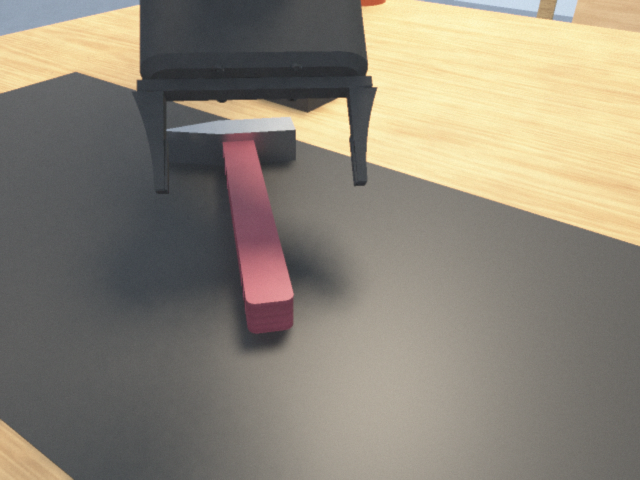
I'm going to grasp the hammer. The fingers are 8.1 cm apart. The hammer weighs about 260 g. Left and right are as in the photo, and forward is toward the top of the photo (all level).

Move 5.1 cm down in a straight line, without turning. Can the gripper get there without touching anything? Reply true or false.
false
